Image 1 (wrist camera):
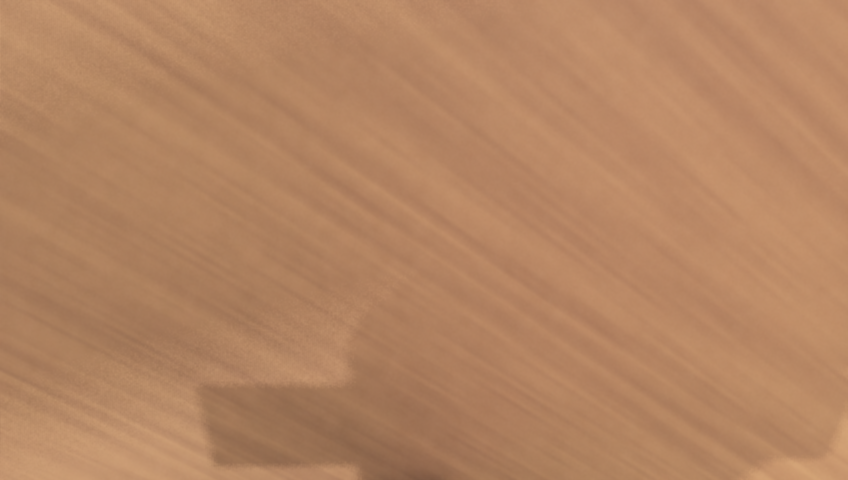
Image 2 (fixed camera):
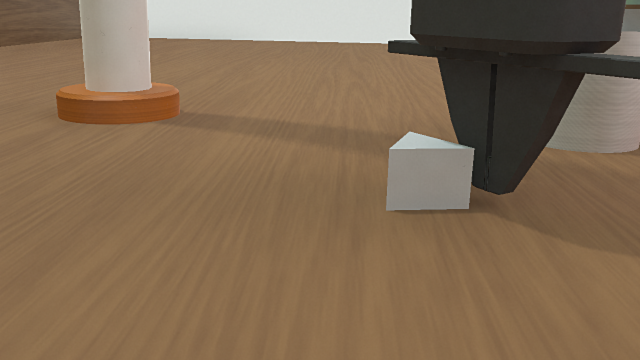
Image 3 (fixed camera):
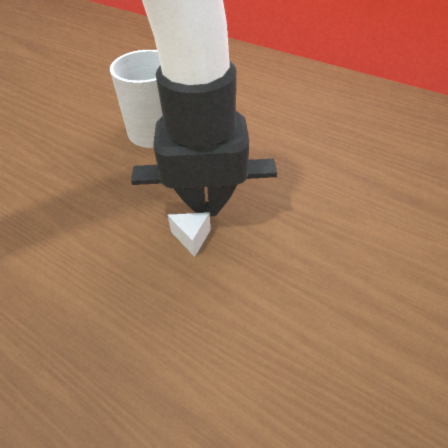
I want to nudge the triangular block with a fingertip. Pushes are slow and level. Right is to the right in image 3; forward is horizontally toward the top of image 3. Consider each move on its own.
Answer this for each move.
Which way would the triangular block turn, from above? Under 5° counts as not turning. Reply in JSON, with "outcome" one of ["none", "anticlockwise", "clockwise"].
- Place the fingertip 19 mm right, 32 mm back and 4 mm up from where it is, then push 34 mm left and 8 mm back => {"outcome": "clockwise"}
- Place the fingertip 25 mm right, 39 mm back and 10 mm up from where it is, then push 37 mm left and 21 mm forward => {"outcome": "anticlockwise"}
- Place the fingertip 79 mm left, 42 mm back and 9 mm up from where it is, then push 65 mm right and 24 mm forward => {"outcome": "clockwise"}
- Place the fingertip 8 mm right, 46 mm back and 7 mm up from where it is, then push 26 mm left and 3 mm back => {"outcome": "clockwise"}
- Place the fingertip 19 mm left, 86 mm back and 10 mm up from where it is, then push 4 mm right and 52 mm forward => {"outcome": "anticlockwise"}
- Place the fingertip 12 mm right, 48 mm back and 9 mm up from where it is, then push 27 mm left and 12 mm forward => {"outcome": "clockwise"}
